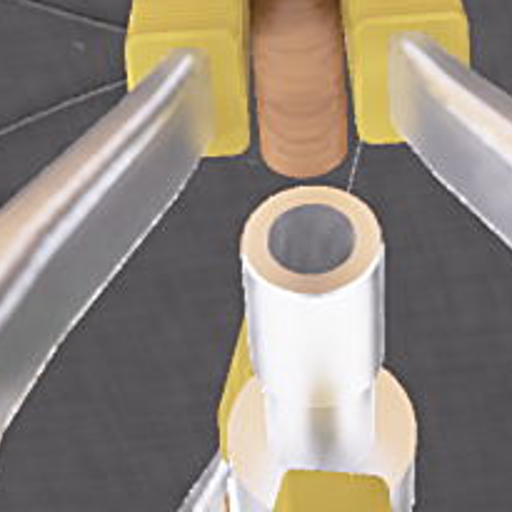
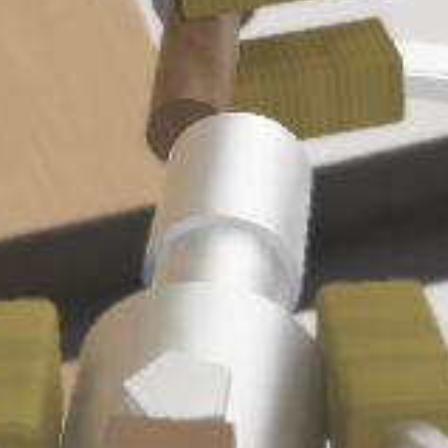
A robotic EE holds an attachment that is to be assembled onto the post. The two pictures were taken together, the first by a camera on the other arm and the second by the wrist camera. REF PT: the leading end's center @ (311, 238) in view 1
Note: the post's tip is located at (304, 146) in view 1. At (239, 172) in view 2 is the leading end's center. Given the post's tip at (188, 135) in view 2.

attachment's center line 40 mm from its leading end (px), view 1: (322, 455)
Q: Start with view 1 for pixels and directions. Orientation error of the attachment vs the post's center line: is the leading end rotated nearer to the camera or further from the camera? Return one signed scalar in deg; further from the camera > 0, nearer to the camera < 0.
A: -3
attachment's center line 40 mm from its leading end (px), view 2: (198, 422)
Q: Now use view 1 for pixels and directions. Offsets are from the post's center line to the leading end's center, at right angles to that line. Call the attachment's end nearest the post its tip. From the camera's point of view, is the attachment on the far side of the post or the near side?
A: The near side
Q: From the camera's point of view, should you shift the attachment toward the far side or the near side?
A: The far side
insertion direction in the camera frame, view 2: [0.07, -0.55, 0.83]
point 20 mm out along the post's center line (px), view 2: (175, 240)
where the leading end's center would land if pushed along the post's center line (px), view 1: (308, 185)
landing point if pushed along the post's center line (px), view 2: (242, 133)
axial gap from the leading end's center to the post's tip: 8.0 mm
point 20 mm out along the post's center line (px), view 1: (312, 272)
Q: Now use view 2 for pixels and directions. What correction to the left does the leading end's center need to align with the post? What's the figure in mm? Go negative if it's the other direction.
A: 6.0
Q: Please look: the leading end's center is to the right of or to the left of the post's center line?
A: right
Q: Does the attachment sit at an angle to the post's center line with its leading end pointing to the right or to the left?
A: right
